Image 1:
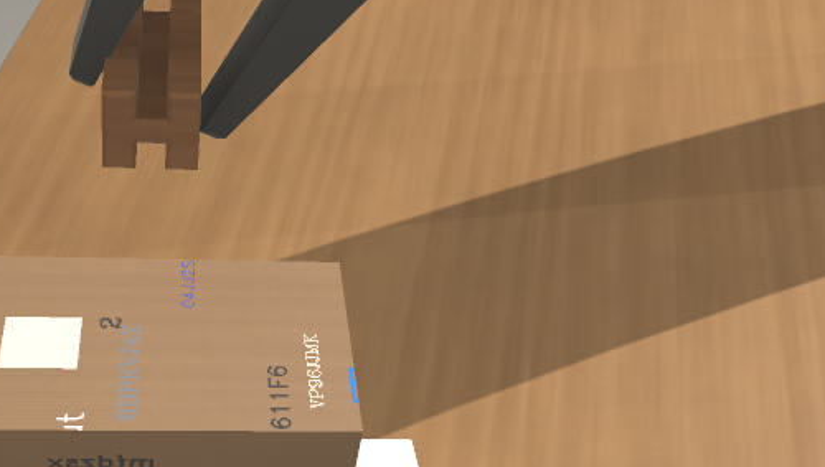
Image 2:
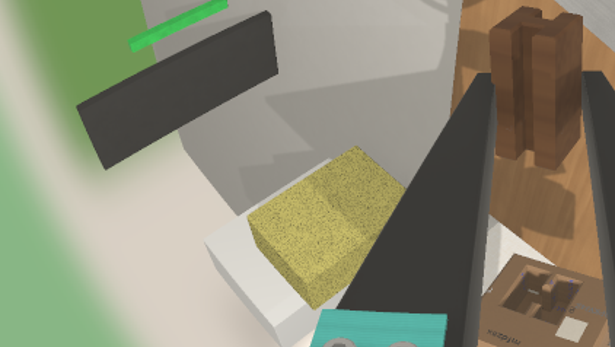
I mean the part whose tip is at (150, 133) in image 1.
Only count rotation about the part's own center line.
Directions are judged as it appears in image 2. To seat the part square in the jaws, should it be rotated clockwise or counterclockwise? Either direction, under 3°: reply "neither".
counterclockwise
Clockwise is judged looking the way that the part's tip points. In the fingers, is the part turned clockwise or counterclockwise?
clockwise
